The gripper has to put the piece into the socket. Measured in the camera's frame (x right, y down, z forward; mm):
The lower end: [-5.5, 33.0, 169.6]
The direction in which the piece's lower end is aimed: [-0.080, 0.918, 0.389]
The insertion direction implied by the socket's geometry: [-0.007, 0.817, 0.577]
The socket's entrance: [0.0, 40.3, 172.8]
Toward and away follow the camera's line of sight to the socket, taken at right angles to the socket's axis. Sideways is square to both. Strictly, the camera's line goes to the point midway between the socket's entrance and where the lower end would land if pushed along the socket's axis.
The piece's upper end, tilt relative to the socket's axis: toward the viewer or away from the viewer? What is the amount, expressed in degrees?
away, 12 degrees

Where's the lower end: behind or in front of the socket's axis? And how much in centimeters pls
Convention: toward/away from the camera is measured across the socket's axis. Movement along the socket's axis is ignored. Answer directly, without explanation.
behind, 0.17 cm

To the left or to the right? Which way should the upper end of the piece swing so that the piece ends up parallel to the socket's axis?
left

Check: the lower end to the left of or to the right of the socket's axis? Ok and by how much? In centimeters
left, 0.55 cm
